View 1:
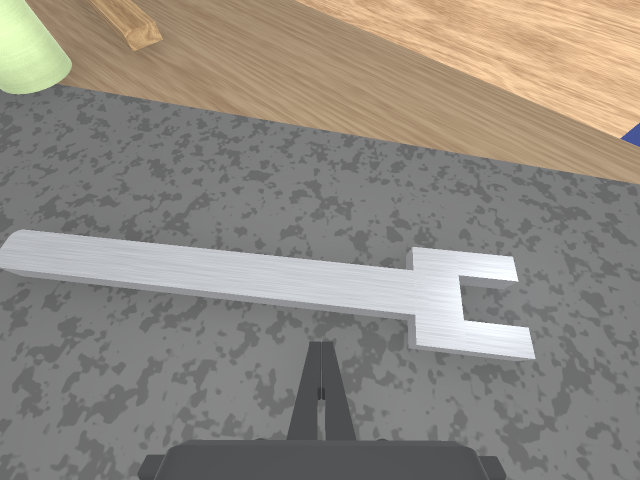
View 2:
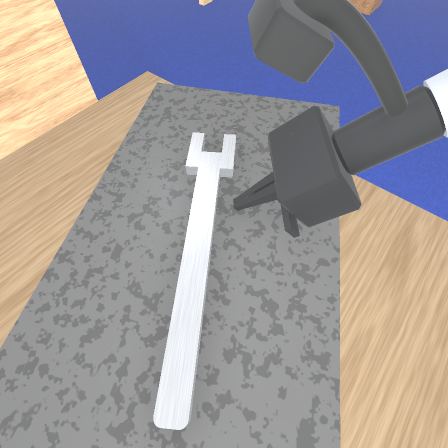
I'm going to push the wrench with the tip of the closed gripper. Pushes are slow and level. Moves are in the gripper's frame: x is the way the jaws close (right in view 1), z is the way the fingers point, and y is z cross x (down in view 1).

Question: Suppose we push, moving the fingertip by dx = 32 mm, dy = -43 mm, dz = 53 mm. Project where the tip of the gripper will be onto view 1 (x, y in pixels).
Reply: (373, 228)

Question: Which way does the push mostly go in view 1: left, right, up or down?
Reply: up

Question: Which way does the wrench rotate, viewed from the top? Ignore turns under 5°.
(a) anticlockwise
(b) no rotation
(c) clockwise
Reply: a

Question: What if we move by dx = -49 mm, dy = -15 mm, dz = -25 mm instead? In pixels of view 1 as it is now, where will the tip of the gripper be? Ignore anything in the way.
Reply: (197, 364)

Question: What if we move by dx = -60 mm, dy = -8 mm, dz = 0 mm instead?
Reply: (199, 334)
